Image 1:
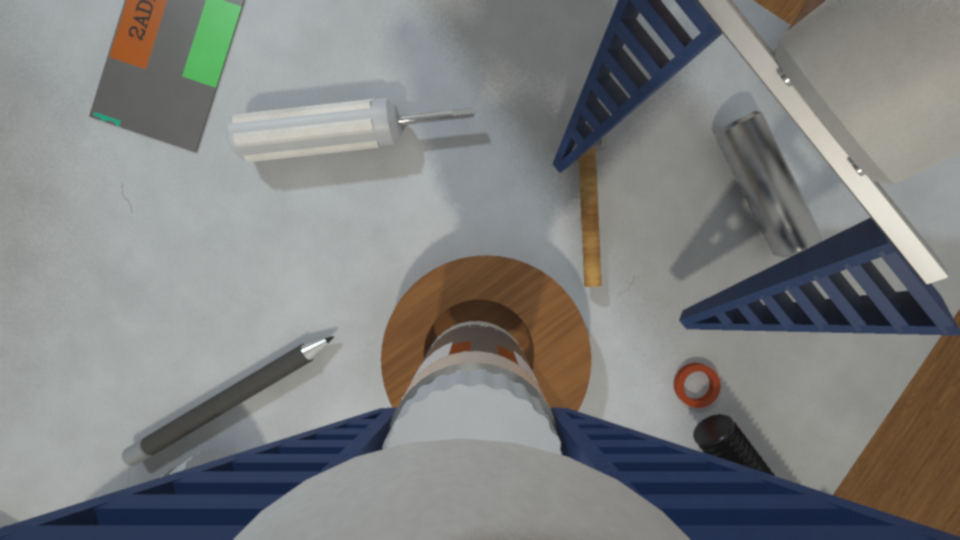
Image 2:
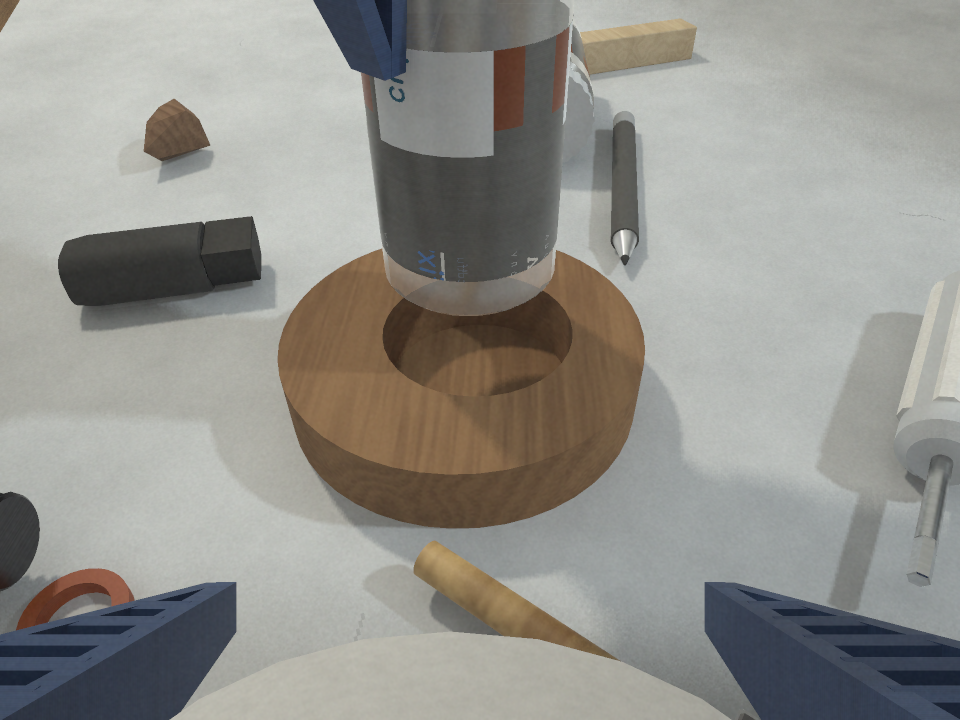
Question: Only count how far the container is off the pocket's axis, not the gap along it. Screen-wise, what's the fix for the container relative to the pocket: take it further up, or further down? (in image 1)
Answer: Take it further up on the screen.

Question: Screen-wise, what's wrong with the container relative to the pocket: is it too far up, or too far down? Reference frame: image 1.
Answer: It's too far down on the screen.

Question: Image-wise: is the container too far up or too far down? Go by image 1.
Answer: Too far down

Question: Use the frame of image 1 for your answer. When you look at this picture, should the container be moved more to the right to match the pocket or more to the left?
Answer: right

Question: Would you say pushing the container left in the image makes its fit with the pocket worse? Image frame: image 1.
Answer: Yes
